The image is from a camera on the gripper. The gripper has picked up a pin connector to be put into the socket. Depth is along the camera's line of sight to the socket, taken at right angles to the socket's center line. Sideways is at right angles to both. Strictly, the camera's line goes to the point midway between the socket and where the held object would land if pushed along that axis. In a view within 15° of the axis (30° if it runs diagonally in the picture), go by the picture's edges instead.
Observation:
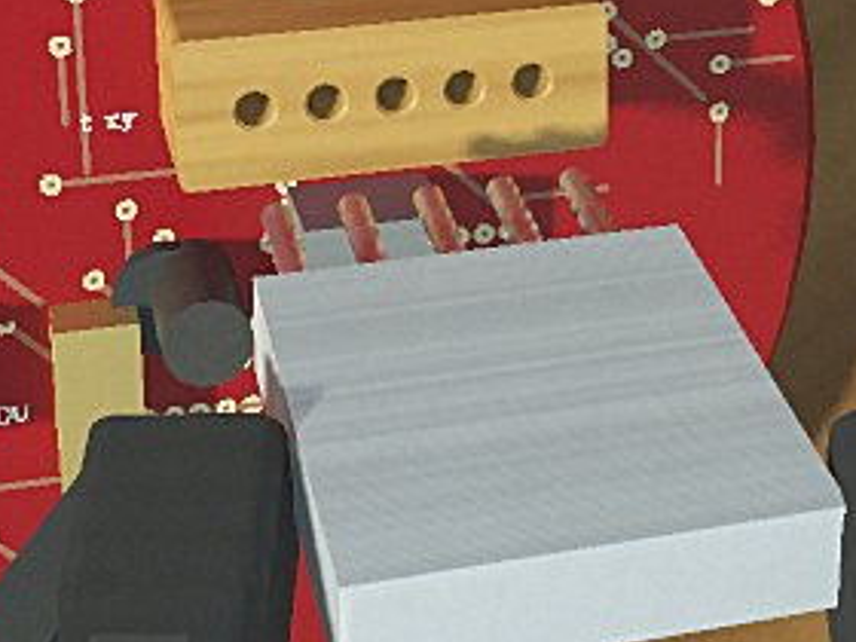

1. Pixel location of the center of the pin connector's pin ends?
(427, 197)
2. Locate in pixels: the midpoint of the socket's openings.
(396, 96)
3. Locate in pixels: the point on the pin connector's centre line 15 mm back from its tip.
(508, 386)
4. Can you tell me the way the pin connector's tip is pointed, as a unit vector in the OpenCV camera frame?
[-0.27, -0.36, 0.89]
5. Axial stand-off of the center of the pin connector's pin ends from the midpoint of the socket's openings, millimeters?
9.3 mm
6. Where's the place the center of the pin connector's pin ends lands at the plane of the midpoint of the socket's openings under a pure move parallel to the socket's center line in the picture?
(388, 125)
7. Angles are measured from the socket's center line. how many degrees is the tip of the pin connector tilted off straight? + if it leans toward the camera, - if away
+7°
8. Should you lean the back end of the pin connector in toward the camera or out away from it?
toward
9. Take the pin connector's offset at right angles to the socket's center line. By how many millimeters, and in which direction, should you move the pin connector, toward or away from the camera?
1.2 mm toward the camera
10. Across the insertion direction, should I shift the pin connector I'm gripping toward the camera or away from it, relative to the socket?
I should shift it toward the camera.
